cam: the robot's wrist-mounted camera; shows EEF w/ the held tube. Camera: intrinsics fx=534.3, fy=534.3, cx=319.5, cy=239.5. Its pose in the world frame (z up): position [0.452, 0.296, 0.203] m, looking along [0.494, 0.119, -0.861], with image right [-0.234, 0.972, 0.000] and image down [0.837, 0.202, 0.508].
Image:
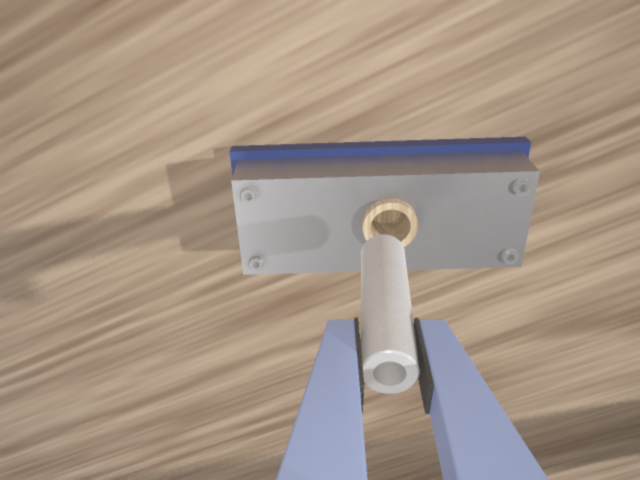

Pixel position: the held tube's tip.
[382, 253]
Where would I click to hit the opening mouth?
[390, 227]
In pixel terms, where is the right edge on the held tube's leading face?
[404, 249]
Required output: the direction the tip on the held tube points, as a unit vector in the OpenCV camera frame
[0.07, -0.51, 0.86]
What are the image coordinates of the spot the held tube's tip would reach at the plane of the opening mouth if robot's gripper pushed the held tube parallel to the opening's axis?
[377, 227]
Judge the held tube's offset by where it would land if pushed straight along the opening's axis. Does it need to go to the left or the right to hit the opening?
right
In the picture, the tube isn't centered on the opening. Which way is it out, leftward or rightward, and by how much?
Leftward, 4.4 mm
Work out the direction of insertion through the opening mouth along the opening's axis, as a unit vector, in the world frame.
[0.00, 0.00, -1.00]
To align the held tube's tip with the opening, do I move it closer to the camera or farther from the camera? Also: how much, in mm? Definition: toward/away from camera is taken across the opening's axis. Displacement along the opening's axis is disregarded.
Farther, 1.1 mm
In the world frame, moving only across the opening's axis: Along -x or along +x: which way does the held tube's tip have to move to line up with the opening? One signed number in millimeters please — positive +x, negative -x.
-1.0
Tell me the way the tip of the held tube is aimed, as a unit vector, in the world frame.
[-0.02, 0.07, -1.00]
